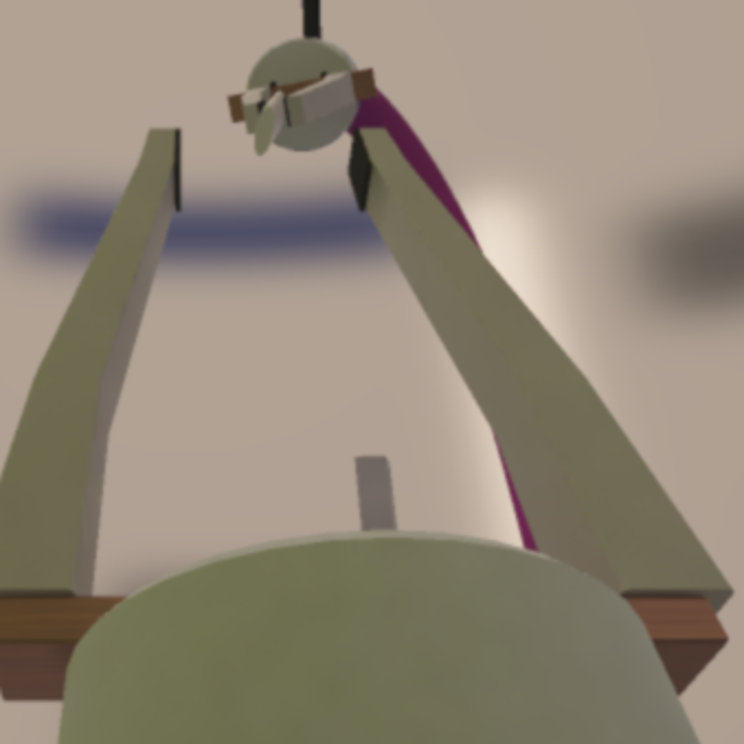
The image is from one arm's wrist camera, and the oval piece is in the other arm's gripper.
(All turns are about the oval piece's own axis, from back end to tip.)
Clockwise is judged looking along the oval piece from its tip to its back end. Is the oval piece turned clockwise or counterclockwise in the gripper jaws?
Clockwise
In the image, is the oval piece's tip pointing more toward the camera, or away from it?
Toward
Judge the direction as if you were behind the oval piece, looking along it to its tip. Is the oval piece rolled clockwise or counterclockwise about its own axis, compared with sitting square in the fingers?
Counterclockwise
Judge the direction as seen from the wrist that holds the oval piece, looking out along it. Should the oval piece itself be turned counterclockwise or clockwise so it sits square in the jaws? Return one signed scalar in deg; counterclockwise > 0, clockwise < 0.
-22.2
